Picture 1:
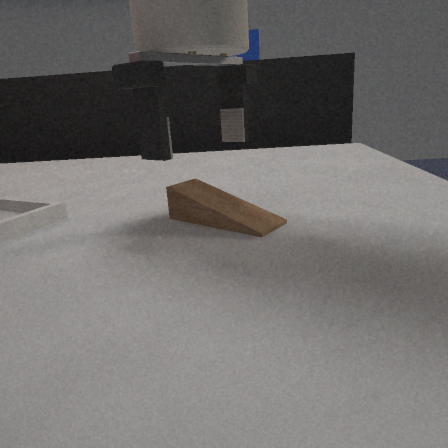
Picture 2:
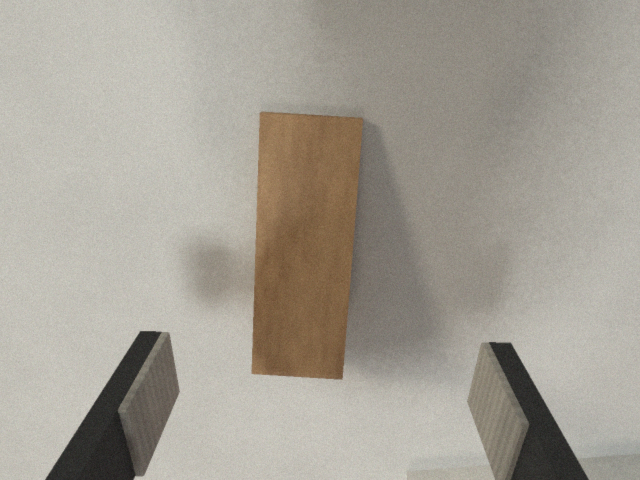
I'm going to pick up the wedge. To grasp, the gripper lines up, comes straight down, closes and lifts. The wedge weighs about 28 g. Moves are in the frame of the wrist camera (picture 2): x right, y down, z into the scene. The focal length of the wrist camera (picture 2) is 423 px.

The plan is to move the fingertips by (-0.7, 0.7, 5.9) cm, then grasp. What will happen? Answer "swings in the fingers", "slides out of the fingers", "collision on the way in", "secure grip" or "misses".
secure grip
